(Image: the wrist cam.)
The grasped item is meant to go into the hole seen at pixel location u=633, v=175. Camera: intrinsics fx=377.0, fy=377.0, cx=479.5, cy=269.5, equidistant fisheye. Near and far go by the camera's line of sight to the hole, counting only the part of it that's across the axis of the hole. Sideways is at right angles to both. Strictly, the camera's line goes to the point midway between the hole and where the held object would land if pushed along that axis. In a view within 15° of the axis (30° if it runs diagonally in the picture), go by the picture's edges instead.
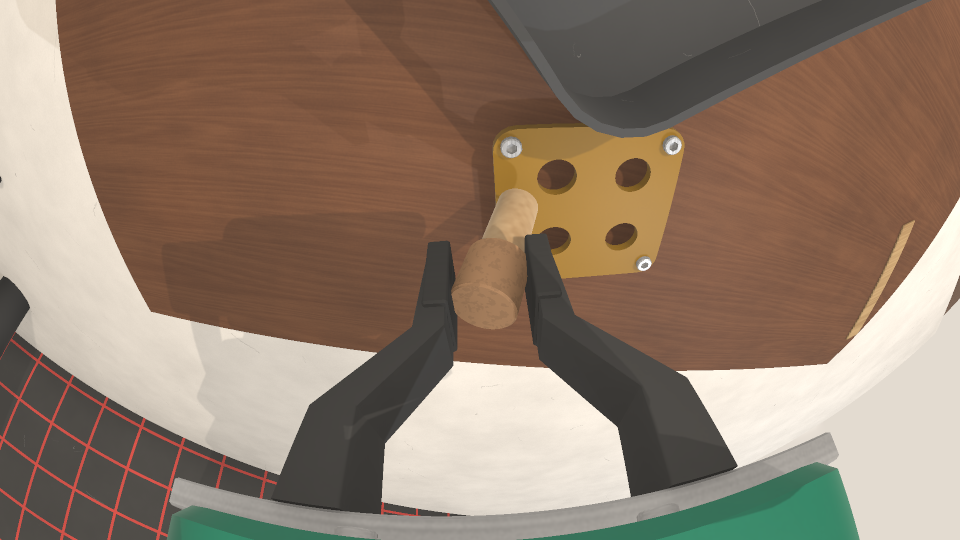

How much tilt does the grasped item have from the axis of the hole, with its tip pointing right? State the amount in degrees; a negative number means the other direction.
17

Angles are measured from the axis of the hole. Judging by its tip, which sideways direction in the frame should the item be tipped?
Left
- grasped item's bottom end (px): (517, 205)
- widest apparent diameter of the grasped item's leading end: 41 px
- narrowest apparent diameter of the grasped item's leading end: 32 px
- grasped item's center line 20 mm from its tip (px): (503, 248)
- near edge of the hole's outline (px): (627, 159)
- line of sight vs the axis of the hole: 37°
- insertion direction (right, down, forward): [-0.03, -0.68, 0.73]
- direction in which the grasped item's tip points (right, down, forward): [0.27, -0.71, 0.65]
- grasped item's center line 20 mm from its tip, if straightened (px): (526, 246)
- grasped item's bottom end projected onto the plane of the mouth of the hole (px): (515, 193)
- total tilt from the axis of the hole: 18°
